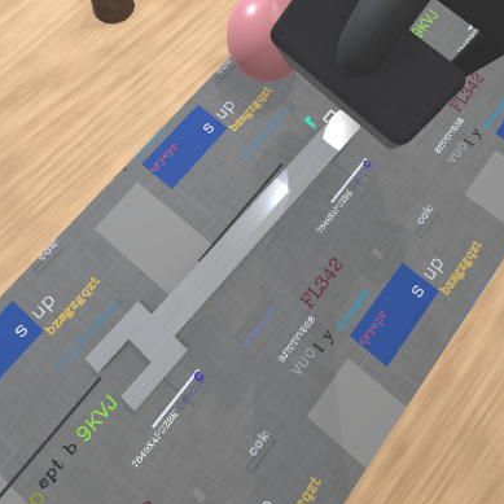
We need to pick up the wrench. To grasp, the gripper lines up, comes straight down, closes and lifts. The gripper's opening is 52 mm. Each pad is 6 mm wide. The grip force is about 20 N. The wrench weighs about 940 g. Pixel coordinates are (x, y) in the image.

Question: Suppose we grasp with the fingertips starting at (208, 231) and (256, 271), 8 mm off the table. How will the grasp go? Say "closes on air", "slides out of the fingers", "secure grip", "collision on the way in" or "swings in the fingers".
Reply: secure grip
